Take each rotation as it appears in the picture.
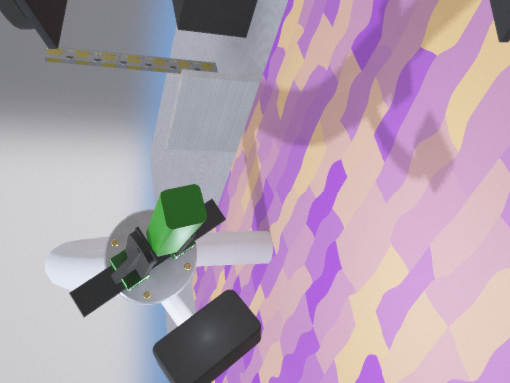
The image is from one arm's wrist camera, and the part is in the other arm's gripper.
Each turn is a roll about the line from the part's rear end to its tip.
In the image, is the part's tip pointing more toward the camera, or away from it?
toward
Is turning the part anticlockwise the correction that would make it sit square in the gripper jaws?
yes
